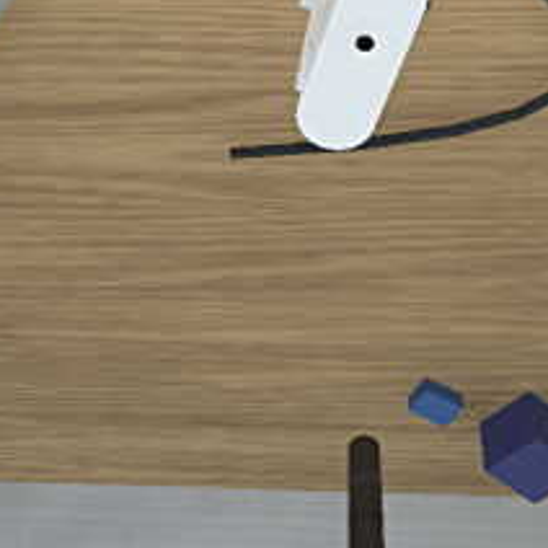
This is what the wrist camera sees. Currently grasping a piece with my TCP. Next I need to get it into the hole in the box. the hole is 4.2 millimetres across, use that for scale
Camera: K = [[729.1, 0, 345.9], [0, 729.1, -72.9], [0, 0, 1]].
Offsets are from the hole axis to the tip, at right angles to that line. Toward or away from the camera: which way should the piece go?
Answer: Toward the camera
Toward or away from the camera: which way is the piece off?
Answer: Away from the camera
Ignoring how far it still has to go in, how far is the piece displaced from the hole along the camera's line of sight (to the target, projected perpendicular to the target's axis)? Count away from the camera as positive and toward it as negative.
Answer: +2 mm
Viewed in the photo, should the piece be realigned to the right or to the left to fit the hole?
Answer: Left
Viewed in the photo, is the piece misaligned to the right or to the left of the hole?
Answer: Right
